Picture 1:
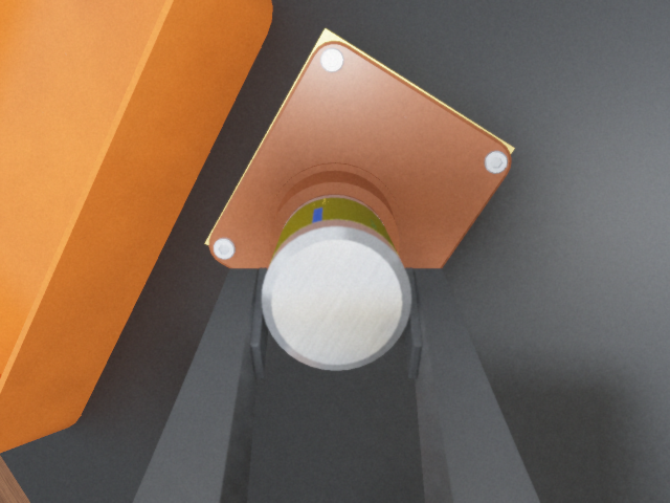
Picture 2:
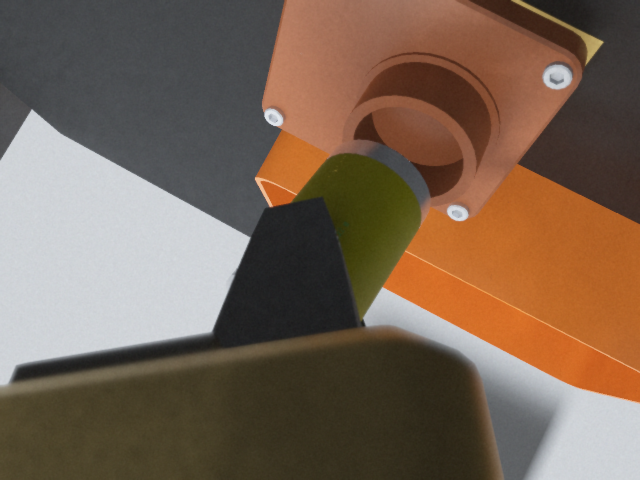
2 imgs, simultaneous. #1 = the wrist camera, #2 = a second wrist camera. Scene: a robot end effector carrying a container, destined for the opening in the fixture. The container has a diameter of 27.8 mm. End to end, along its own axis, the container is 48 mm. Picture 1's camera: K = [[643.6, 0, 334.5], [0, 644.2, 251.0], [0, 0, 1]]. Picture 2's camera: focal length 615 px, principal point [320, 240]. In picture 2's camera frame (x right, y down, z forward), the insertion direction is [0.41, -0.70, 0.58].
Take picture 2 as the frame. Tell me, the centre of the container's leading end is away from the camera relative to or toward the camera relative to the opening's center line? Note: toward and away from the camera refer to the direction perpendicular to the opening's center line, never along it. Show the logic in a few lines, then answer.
Picture 2: leading end at [381, 181], opening at [406, 155]
Picture 1: leading end at [334, 247], opening at [334, 246]
Let g be the gap along the axis, d the offset away from picture 2's camera, and s the offset to the right in picture 2
s ≈ -2.5 mm
In picture 2 it looks 8.3 mm out along the axis: 0.69 g + 0.72 d + 0.01 s = 8.3
In picture 1 it looks -0.1 mm across the axis (right is positive): -0.86 d - 0.51 s = -0.1
Solving: g = 10.4 mm, d = 1.6 mm
=> Away
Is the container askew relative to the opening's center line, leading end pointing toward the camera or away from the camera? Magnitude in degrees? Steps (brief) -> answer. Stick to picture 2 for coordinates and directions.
Leading end at [381, 181]
10 mm back along its center line: [362, 207]
If it were straight, that would be at [366, 208]
The difference has a component of 1.3 px away from the camera
At about 2.74 px/mm, that's 1.3 / 2.74 = 0.5 mm
Its tail end leans asin(0.5 / 10) = 3° that way, so its leading end points toward the camera
=> Toward, 3°
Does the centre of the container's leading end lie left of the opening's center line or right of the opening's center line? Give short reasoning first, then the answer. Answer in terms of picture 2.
Leading end at [381, 181], opening at [406, 155]
Gap along the axis ≈ 10.4 mm
Pushed straight in, it lands at [395, 154]
Its miss has a component of 10.0 px left
Scale that way ≈ 3.94 px/mm
Offset = 10.0 / 3.94 = 2.5 mm
=> Left
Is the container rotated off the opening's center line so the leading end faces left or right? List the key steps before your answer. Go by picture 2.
Leading end at [381, 181]
10 mm back along its center line: [362, 207]
If it were straight, that would be at [366, 208]
The difference has a component of 4.4 px left
At about 4.23 px/mm, that's 4.4 / 4.23 = 1.0 mm
Its tail end leans asin(1.0 / 10) = 6° that way, so its leading end points right
=> Right
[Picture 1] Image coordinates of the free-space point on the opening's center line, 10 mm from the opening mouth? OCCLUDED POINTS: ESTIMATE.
[334, 258]
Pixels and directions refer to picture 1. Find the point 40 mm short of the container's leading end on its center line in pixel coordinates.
[336, 291]
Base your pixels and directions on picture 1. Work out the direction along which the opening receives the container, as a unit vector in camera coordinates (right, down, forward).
[0.00, -0.33, 0.95]
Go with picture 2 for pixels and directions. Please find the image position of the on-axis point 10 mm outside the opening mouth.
[393, 181]
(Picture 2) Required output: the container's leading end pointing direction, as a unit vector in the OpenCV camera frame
[0.51, -0.68, 0.53]
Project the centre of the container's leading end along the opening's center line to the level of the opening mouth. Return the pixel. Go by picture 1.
[334, 235]
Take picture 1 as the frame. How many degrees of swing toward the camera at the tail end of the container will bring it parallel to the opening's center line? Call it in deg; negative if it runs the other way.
-6
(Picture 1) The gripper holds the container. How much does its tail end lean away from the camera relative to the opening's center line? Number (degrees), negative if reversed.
-6
